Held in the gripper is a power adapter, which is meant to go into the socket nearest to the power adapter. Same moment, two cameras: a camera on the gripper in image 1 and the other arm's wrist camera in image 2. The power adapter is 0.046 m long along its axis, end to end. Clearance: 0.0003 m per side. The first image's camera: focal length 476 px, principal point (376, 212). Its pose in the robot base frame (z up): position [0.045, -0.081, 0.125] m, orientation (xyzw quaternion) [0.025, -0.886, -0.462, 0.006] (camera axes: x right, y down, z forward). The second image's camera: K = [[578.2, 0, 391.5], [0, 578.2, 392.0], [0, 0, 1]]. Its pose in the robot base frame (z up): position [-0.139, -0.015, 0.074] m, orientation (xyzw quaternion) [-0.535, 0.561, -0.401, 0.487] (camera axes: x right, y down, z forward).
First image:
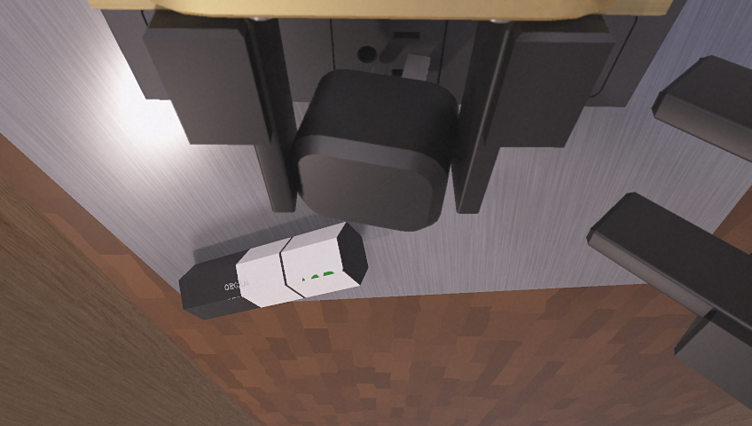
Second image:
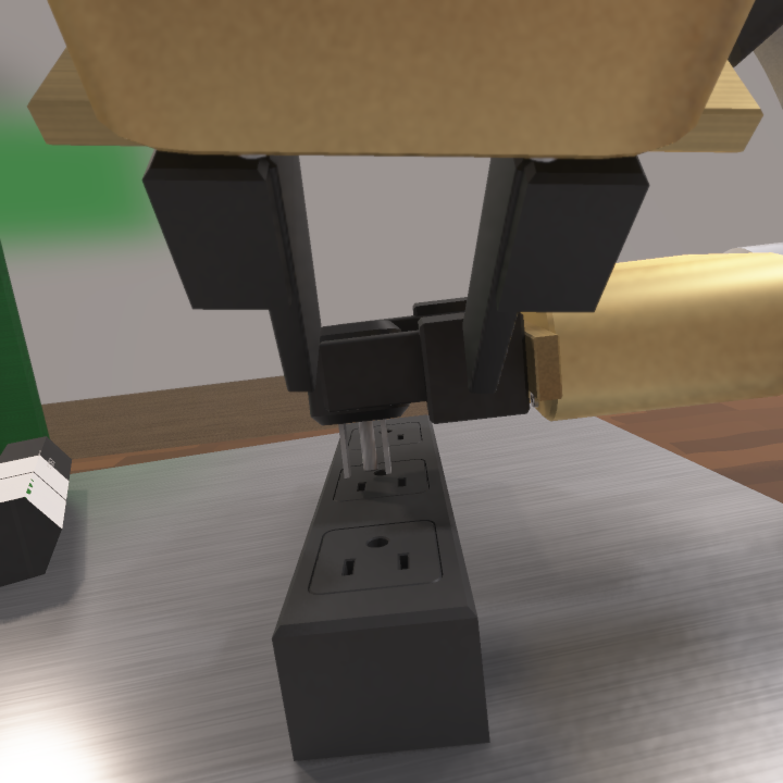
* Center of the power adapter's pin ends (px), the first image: (400, 72)
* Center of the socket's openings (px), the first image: (387, 54)
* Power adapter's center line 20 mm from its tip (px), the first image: (386, 120)
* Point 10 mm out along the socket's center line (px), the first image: (387, 77)
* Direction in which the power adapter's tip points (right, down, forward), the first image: [0.21, -0.80, 0.56]
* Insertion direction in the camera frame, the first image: [0.01, -0.82, 0.57]
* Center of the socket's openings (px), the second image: (382, 478)
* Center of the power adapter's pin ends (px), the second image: (369, 473)
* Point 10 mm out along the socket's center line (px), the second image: (378, 449)
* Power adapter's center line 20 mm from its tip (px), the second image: (362, 410)
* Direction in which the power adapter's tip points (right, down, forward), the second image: [0.11, 0.99, 0.00]
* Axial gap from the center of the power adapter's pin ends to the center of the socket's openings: 3.6 mm
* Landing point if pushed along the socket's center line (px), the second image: (371, 483)
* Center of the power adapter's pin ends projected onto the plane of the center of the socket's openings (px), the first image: (400, 64)

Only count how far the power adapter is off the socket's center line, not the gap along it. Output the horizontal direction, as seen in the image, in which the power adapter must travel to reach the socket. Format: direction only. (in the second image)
right

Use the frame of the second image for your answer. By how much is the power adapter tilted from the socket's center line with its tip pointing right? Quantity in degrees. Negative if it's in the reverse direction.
-1

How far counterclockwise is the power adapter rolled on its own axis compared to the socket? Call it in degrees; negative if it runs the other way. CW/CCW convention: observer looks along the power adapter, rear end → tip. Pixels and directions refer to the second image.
0

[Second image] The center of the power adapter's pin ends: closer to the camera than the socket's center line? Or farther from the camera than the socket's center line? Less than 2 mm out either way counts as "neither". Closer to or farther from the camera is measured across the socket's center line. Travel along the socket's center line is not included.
Closer

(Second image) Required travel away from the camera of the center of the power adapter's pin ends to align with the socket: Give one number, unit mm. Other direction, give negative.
3.4

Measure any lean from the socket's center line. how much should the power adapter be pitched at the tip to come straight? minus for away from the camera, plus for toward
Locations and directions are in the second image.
-12°

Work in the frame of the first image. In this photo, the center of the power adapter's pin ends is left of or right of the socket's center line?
Right
